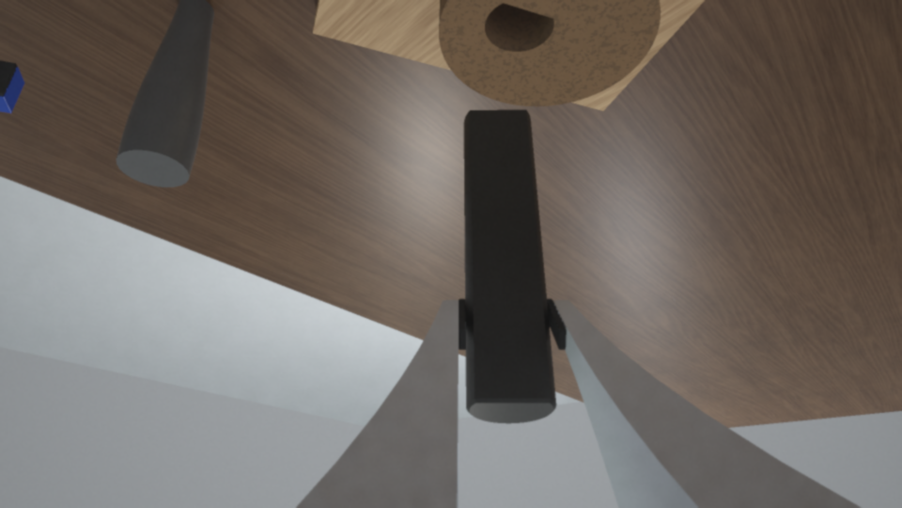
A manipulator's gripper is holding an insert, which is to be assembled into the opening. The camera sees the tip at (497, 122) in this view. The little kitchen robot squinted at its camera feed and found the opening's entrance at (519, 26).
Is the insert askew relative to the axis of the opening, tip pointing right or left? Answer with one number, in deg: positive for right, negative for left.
-1
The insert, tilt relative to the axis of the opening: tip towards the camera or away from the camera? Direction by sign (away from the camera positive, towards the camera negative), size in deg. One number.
+7
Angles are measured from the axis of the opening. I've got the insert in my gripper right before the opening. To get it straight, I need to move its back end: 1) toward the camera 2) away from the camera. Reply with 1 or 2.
2
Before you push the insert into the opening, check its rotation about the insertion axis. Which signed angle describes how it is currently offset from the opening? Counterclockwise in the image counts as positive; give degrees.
+21°
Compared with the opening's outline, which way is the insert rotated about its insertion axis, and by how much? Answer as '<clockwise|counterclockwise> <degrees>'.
counterclockwise 21
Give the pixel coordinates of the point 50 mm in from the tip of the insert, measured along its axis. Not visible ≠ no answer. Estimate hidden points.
(504, 262)
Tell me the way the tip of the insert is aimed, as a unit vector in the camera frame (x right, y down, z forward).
[0.00, -0.84, 0.55]
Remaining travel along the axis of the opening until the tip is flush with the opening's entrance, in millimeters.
38 mm
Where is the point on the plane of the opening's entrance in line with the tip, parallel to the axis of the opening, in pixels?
(495, 28)
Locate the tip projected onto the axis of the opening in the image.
(523, 120)
